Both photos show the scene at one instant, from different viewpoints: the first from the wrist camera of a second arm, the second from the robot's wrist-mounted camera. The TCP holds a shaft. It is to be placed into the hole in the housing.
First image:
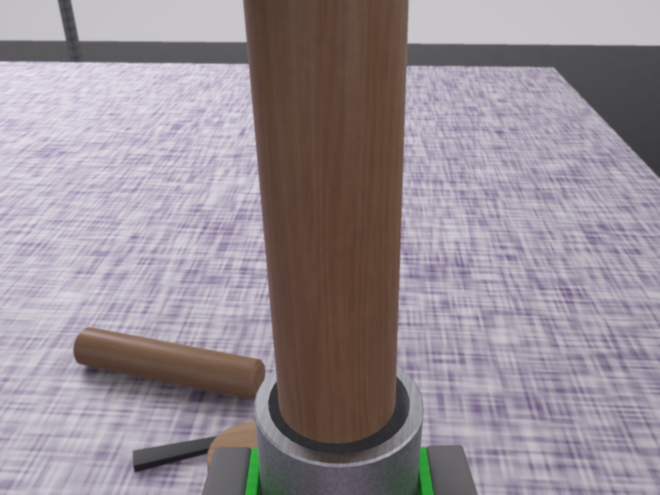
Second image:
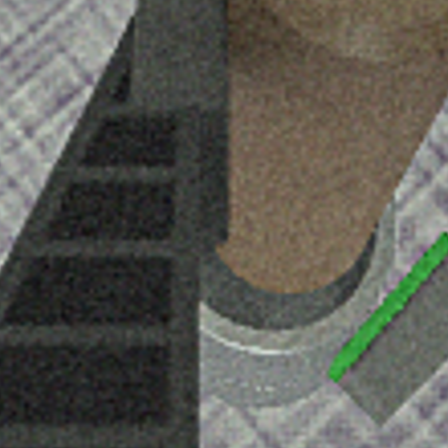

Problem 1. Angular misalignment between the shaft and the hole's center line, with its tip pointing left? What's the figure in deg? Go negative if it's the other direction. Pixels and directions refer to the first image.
-1
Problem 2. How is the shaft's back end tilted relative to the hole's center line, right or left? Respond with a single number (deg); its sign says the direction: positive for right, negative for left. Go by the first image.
-1
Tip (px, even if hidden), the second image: (286, 207)
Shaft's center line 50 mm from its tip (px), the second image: (317, 110)
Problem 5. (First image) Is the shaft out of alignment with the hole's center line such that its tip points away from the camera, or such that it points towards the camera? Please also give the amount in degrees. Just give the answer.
Away, 1 degree
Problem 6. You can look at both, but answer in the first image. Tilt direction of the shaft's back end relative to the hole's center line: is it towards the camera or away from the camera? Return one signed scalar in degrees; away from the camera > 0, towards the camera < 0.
-1
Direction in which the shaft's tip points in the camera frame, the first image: [0.03, 0.87, 0.49]
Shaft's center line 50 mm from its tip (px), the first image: (330, 162)
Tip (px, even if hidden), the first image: (337, 406)
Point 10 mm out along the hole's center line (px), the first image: (338, 359)
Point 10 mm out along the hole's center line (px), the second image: (275, 203)
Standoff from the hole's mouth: 0 mm
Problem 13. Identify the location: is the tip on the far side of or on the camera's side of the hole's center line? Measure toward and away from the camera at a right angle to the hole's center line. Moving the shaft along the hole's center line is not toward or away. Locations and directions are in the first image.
Camera's side
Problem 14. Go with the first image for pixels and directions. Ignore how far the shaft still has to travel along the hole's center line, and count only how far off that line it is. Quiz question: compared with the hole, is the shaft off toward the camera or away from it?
Toward it
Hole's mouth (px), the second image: (272, 219)
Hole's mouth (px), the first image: (338, 399)
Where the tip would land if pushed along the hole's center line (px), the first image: (337, 408)
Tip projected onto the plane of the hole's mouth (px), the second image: (286, 207)
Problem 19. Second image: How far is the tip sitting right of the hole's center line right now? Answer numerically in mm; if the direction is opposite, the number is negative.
2
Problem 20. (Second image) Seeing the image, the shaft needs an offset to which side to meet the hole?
The left
